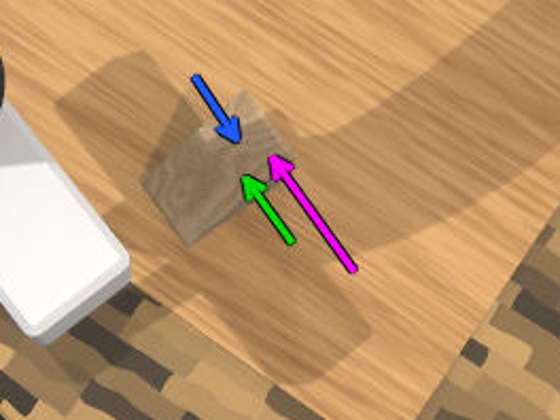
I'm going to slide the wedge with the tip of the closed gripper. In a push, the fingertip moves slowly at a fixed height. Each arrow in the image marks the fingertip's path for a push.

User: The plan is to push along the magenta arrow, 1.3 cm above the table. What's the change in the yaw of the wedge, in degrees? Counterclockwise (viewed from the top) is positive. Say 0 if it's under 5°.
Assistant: 28
